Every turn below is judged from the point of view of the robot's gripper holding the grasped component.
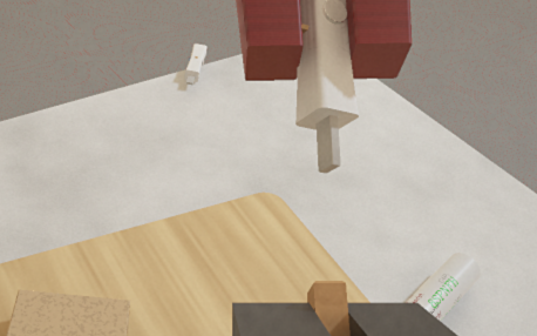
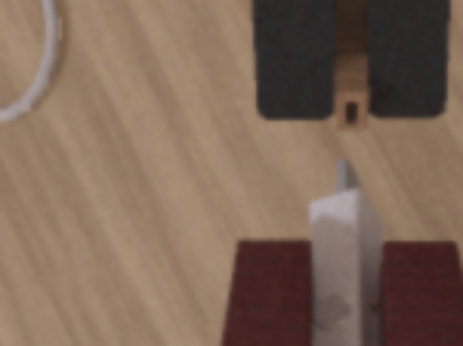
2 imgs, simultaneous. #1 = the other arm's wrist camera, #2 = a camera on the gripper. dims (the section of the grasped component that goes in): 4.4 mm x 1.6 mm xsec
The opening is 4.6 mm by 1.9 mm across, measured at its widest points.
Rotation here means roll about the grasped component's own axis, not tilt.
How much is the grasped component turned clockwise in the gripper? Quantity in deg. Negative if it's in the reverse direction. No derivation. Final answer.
-27

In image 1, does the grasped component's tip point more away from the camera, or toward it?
Toward
